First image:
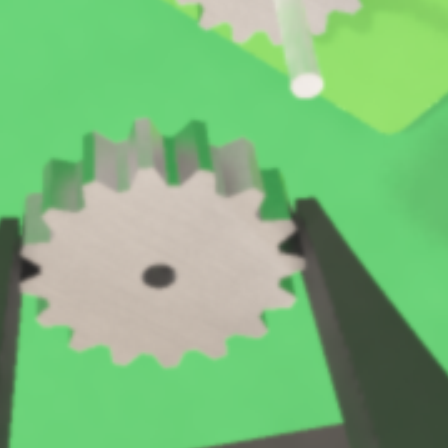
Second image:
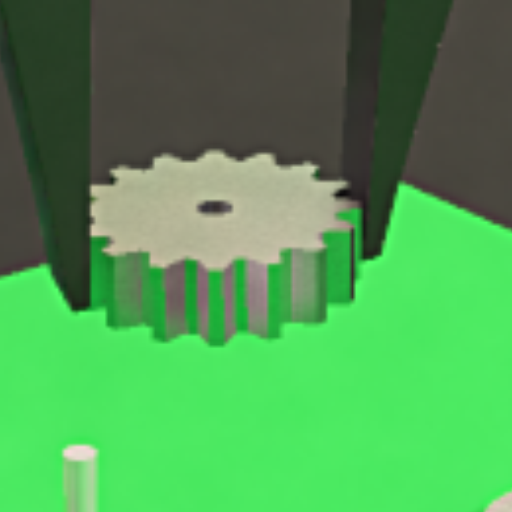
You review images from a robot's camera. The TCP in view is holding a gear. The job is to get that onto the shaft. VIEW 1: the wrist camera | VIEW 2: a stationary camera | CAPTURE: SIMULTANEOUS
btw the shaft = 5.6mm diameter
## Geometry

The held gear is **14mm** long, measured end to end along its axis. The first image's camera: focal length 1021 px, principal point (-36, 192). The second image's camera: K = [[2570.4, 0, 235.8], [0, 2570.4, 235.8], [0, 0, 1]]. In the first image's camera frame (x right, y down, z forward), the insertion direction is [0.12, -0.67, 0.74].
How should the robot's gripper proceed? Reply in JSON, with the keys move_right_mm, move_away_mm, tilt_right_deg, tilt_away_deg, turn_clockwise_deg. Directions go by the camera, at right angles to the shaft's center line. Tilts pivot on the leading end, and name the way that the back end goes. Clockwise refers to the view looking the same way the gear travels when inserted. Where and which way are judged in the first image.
{"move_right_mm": 30.5, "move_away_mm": -11.1, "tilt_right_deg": -2, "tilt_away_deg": 1, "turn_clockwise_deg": 0}
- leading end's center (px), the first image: (154, 224)
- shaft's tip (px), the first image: (307, 85)
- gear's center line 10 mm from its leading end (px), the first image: (157, 261)
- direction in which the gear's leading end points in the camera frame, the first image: [0.08, -0.65, 0.76]
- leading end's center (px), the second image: (216, 280)
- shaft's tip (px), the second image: (80, 452)
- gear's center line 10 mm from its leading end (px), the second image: (215, 227)
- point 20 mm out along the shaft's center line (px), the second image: (78, 344)
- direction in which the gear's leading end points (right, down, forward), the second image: [0.02, 0.91, 0.42]
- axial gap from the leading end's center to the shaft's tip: 21.7 mm
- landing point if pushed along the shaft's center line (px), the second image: (215, 392)
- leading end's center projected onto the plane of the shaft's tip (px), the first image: (152, 150)
